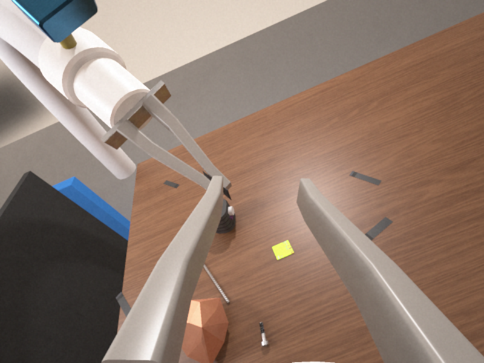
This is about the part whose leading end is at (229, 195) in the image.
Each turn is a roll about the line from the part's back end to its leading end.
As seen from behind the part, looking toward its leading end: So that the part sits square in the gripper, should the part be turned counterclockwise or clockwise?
Clockwise
